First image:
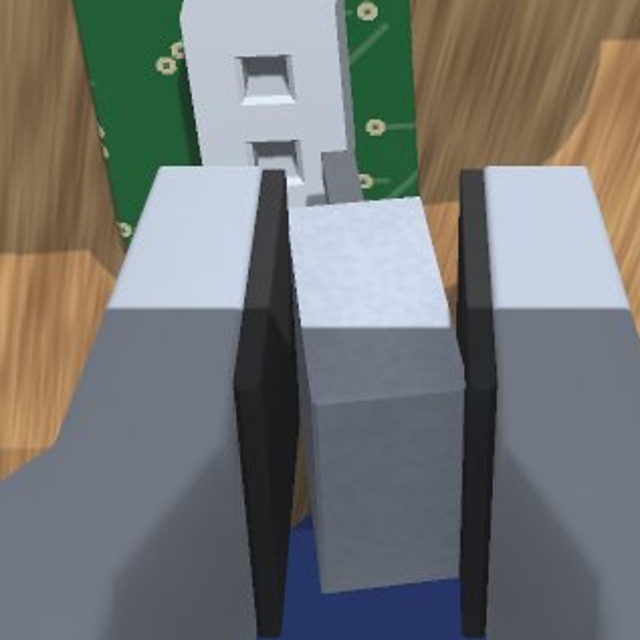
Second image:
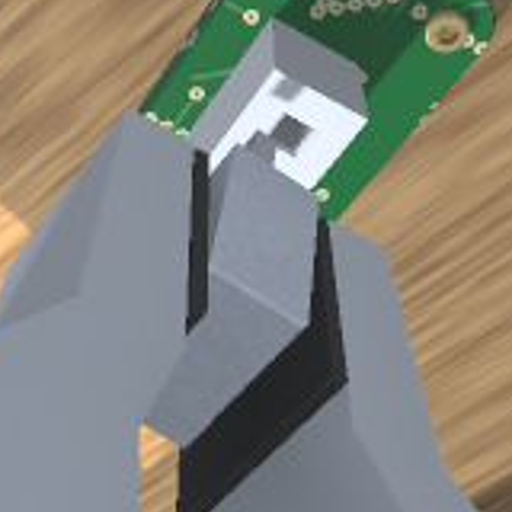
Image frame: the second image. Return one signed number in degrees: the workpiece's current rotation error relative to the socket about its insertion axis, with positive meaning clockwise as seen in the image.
3
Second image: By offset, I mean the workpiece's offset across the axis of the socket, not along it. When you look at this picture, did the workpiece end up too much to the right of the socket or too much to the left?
left
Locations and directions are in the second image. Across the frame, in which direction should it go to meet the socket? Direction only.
right
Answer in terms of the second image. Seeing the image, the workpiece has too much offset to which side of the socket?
The left
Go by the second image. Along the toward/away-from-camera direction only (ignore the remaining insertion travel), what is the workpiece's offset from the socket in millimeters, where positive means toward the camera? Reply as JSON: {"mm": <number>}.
{"mm": 4.9}
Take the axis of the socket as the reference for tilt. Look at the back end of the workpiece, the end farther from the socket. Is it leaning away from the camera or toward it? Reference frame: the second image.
Toward it
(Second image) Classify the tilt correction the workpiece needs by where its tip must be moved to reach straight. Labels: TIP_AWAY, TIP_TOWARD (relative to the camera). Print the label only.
TIP_TOWARD
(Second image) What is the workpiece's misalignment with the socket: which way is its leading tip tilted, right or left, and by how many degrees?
Right, 6 degrees
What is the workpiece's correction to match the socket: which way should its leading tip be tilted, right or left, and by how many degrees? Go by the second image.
Left, 6 degrees
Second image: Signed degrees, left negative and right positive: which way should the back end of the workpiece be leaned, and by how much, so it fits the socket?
+6°
